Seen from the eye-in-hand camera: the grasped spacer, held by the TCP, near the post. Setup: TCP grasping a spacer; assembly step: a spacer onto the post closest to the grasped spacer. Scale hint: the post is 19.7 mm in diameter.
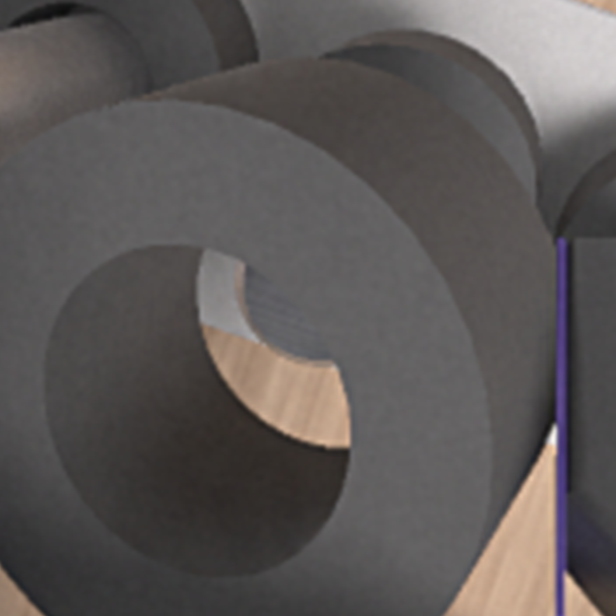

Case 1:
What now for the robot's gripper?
Swing the spacer's rear end 13.9 deg right, pivoting on its leading end. Move the spacer 7.4 mm left and 7.6 mm down in the image. Then guide it straight on.
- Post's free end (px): (317, 287)
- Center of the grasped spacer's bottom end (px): (322, 311)
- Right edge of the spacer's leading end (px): (571, 338)
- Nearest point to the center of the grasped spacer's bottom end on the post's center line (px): (240, 394)
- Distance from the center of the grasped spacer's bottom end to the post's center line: 10.6 mm
